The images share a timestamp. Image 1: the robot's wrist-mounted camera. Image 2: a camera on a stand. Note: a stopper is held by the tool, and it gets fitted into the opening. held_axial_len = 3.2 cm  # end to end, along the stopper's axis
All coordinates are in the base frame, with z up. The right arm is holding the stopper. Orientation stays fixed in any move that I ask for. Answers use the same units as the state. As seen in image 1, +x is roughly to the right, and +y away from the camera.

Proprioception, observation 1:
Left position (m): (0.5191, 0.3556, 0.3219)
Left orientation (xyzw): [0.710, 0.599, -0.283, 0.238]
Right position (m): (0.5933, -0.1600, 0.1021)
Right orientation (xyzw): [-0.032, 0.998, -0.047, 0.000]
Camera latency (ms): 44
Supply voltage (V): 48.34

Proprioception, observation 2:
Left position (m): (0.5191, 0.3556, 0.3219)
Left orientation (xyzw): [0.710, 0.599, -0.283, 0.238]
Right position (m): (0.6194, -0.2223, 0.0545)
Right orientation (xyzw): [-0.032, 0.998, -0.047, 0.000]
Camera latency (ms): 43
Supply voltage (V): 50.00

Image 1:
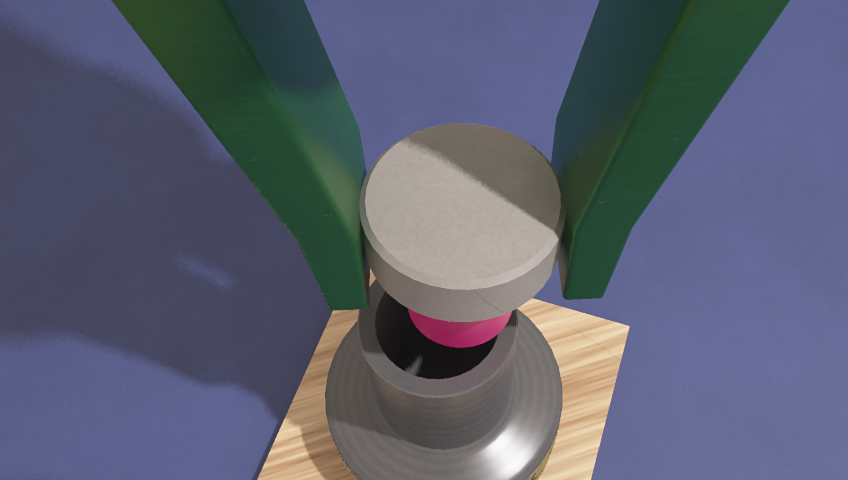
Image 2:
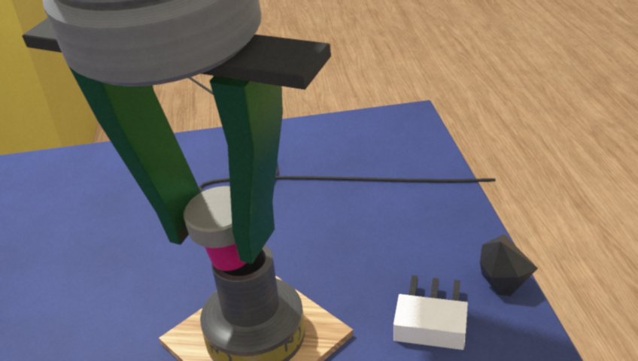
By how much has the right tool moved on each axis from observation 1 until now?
(0.0261, -0.0623, -0.0476)

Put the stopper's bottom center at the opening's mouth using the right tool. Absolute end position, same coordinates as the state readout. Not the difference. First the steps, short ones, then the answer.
Now at (0.6194, -0.2223, 0.0545)
Move by (-0.0043, -0.0028, -0.0031)
x: 0.6194 - 0.0043 = 0.6151
y: -0.2223 - 0.0028 = -0.2251
z: 0.0545 - 0.0031 = 0.0514
=> (0.6151, -0.2251, 0.0514)

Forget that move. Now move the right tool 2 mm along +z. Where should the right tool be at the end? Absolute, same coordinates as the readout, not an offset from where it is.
(0.6194, -0.2223, 0.0565)
